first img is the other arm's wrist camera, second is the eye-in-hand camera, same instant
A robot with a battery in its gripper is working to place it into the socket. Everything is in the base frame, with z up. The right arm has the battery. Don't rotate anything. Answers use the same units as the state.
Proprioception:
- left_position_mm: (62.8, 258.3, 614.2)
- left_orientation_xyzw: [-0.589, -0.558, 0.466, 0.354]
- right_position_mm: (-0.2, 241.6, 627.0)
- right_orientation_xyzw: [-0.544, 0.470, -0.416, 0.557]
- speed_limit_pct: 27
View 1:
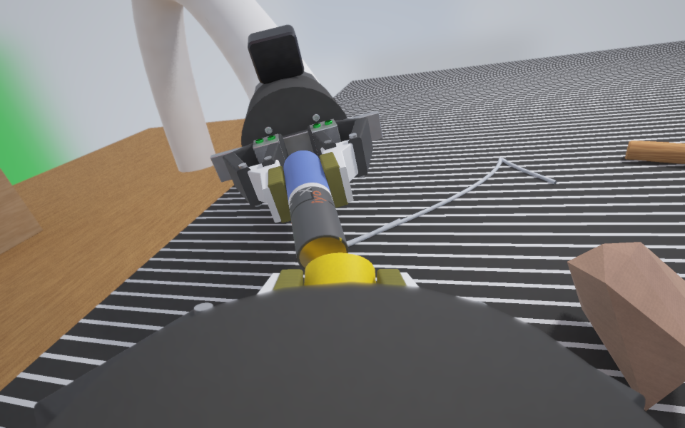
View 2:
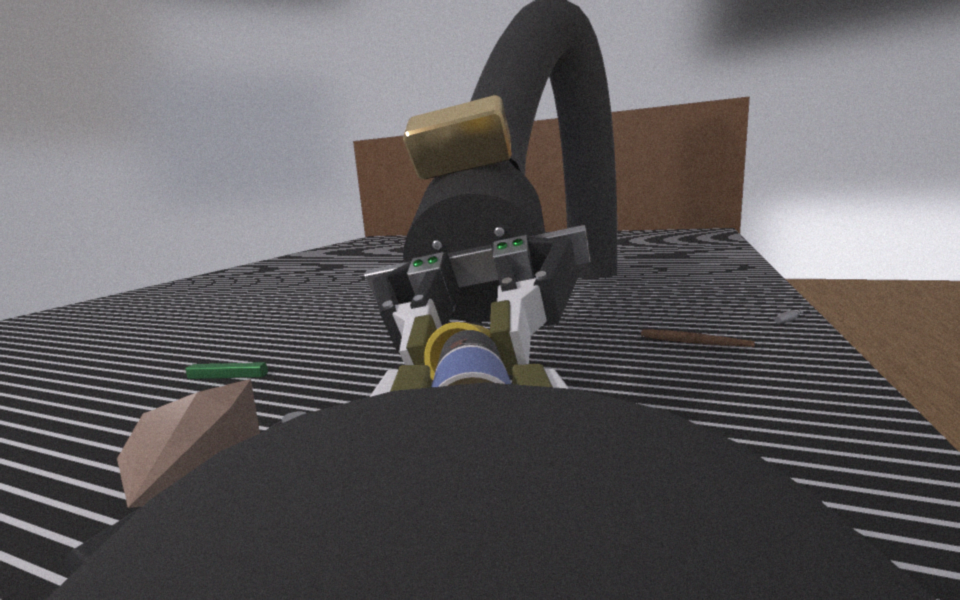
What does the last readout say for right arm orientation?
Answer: [-0.544, 0.470, -0.416, 0.557]

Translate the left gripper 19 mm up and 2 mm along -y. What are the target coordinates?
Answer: (62.8, 256.3, 633.2)
